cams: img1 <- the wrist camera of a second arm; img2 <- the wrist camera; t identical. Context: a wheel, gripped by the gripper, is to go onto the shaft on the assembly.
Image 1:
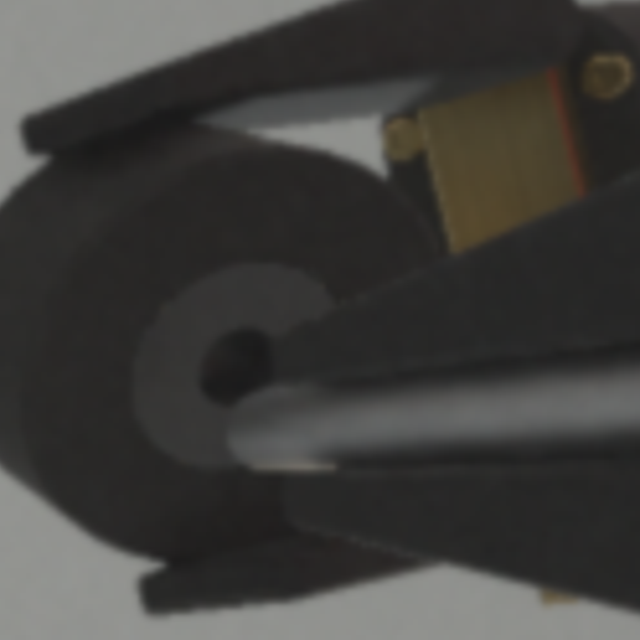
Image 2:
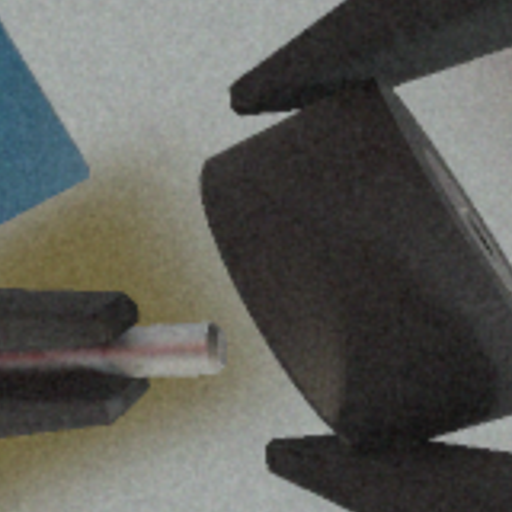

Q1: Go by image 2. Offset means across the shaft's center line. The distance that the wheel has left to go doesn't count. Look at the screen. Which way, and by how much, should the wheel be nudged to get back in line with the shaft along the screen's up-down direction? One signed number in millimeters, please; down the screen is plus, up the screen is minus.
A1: +5.0 mm
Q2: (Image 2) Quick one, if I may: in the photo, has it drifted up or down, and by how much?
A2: Up, 5.0 mm
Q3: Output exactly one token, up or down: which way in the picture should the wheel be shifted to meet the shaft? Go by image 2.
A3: down
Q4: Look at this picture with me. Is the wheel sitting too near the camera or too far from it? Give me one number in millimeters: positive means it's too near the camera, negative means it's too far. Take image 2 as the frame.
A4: +3.6 mm
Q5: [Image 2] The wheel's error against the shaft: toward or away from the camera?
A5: Toward
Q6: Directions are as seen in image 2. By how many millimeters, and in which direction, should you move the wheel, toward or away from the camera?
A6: 3.6 mm away from the camera
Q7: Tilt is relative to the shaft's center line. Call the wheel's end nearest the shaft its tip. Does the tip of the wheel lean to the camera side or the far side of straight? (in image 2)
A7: It leans to the far side, by 2°.
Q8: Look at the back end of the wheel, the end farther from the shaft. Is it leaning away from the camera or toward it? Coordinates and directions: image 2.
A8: Toward it
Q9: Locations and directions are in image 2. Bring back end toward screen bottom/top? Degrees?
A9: Toward screen bottom, 20°
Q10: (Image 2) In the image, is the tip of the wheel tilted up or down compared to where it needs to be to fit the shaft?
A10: down
